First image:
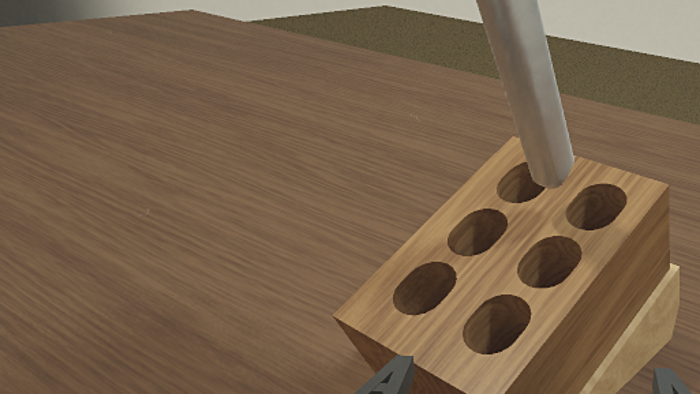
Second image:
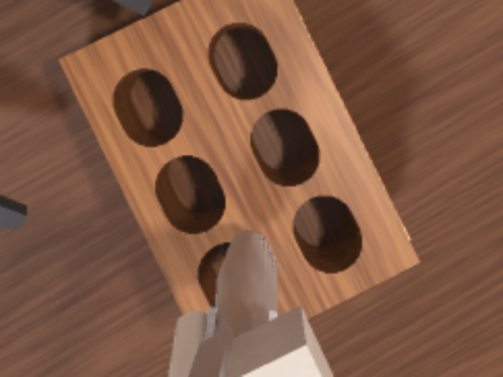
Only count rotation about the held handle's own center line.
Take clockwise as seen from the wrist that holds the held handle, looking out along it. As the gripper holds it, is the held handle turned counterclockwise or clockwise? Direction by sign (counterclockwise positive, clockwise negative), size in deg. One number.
30
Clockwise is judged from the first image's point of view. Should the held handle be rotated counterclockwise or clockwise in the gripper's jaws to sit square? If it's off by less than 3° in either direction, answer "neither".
Clockwise
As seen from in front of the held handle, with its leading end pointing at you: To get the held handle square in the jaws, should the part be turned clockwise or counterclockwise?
Counterclockwise
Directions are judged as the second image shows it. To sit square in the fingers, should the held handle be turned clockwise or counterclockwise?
Clockwise
